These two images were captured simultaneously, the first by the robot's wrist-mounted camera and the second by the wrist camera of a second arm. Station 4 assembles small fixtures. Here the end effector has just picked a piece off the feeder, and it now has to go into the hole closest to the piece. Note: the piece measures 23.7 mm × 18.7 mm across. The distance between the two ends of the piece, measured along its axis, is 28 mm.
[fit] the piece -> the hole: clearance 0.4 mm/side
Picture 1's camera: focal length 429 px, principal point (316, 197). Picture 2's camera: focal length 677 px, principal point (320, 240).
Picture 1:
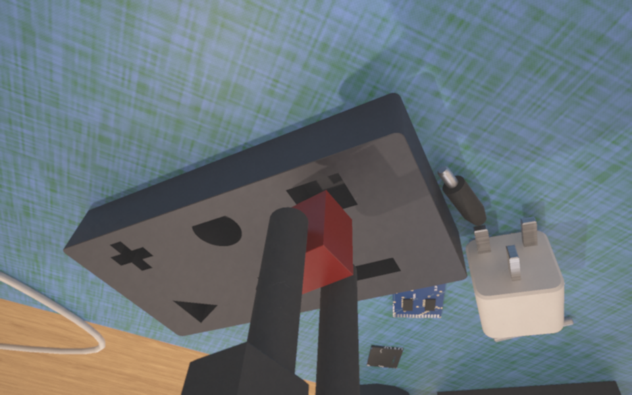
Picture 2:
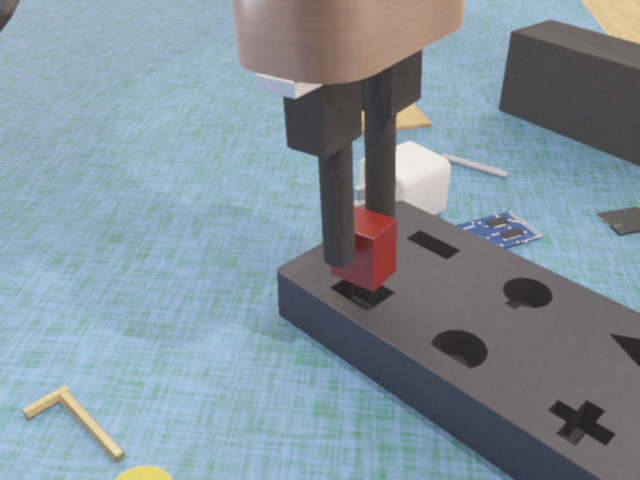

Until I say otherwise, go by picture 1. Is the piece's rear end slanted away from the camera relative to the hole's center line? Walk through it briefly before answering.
If it were straight, the piece would be seen about 47° from end-on
It's seen about 45° from end-on
Its rear end leans 47 - 45 = 2° towards the camera, so its leading end points away from the camera
=> No
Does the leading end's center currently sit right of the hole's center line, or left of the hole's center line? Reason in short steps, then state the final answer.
Leading end at (314, 216), hole at (322, 197)
Gap along the axis ≈ 11.8 mm
Pushed straight in, it lands at (317, 196)
Its miss has a component of 4.8 px left
Scale that way ≈ 2.37 px/mm
Offset = 4.8 / 2.37 = 2.0 mm
=> Left
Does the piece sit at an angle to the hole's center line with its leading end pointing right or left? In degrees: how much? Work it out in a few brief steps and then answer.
Leading end at (314, 216)
20 mm back along its center line: (312, 254)
If it were straight, that would be at (310, 256)
The difference has a component of 1.8 px right
At about 2.72 px/mm, that's 1.8 / 2.72 = 0.7 mm
Its rear end leans asin(0.7 / 20) = 2° that way, so its leading end points left
=> 2 deg left
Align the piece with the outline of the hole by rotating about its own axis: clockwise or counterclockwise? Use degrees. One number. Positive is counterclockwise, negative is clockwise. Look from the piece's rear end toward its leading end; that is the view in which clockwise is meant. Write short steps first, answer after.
Across its leading end, its midline runs from (291, 227) to (339, 204)
Matched to the hole, that would run from (289, 225) to (341, 207)
So it's rolled about 8° counterclockwise
=> -8
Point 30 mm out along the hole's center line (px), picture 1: (315, 253)
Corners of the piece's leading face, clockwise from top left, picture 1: (277, 213), (326, 189), (352, 219), (304, 240)
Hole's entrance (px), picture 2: (362, 290)
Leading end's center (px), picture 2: (363, 273)
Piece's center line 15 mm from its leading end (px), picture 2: (363, 245)
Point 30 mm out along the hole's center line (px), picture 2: (364, 237)
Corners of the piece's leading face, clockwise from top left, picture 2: (330, 274), (354, 255), (396, 271), (373, 292)
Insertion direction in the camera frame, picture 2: [0.00, 0.83, 0.56]
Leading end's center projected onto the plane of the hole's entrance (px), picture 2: (362, 293)
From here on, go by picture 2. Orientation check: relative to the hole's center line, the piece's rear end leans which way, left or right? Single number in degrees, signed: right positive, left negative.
-3
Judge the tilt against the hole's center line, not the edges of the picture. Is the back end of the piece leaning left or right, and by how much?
Left, 3°
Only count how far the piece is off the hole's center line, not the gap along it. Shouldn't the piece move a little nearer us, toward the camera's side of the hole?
No
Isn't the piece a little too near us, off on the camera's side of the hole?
Yes
